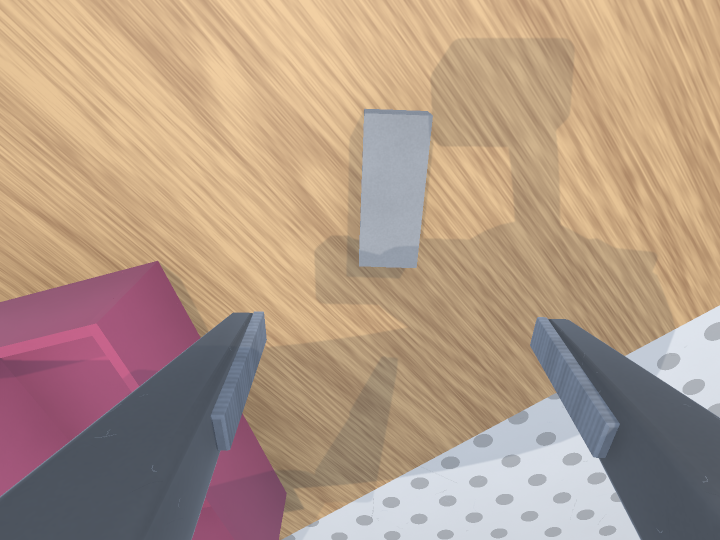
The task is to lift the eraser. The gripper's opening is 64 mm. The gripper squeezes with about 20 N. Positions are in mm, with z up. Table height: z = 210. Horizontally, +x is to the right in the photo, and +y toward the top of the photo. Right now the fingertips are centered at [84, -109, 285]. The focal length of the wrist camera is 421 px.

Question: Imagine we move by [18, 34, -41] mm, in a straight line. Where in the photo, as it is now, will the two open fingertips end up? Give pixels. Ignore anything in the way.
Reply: [346, 145] and [567, 149]

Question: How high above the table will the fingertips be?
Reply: 34 mm

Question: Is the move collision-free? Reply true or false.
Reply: true

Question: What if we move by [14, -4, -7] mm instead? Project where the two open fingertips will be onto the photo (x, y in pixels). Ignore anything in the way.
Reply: [325, 322] and [572, 327]

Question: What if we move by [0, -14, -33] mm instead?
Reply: [291, 302] and [487, 306]

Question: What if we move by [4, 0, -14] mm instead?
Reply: [290, 295] and [528, 300]

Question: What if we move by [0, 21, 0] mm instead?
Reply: [256, 246] and [550, 252]

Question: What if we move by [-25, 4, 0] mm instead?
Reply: [158, 309] and [430, 315]

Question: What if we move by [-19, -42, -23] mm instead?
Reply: [236, 389] and [427, 392]

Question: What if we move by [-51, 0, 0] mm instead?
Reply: [54, 324] and [320, 329]

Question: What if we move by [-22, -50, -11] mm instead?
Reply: [220, 434] and [420, 438]
